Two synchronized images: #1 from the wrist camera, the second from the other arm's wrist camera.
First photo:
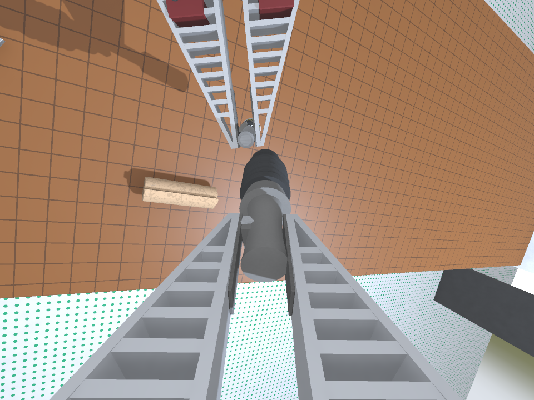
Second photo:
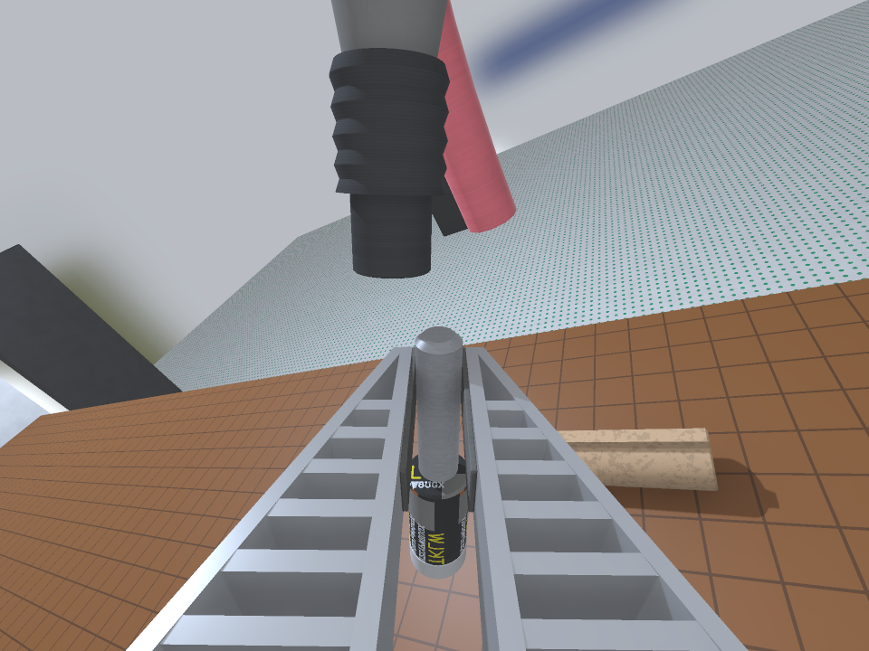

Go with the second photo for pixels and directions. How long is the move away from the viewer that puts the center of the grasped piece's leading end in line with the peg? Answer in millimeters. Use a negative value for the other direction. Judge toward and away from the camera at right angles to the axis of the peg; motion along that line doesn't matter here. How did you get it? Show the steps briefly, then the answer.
Leading end at (392, 270), peg at (438, 334)
Gap along the axis ≈ 8.7 mm
Pushed straight on, it lands at (394, 306)
Its miss has a component of 28.8 px away from the viewer
Scale that way ≈ 2.27 px/mm
Offset = 28.8 / 2.27 = 12.7 mm
Final answer: -12.7

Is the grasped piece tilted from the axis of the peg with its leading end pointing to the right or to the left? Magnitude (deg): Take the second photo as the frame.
Left, 2°

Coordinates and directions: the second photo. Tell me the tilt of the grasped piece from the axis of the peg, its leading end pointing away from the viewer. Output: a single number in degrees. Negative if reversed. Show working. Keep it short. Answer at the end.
If it were straight, the grasped piece would be seen about 69° from end-on
It's seen about 78° from end-on
Its back end leans 78 - 69 = 9° away from the viewer, so its leading end points toward the viewer
Final answer: -9

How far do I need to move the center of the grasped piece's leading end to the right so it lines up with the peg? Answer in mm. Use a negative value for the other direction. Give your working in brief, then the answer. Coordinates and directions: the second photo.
Leading end at (392, 270), peg at (438, 334)
Gap along the axis ≈ 8.7 mm
Pushed straight on, it lands at (394, 306)
Its miss has a component of 43.5 px to the left
Scale that way ≈ 4.77 px/mm
Offset = 43.5 / 4.77 = 9.1 mm
Final answer: 9.1

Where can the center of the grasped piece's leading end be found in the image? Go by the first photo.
(265, 163)

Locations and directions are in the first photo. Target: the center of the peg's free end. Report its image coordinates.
(245, 140)

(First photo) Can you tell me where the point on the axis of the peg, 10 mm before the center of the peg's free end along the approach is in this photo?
(244, 142)

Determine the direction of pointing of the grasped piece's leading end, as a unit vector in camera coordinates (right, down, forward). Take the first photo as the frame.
[0.00, -0.51, 0.86]

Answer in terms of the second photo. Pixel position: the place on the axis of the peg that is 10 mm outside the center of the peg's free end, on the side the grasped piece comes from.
(439, 287)

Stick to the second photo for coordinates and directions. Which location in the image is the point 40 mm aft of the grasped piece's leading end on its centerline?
(389, 49)

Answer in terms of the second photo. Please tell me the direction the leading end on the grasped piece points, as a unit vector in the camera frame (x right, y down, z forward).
[-0.03, 0.94, 0.34]

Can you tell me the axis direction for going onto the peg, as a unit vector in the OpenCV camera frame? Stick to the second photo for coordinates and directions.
[0.00, 0.87, 0.49]

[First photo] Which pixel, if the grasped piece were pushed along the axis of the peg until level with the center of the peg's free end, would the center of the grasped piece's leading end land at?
(265, 159)
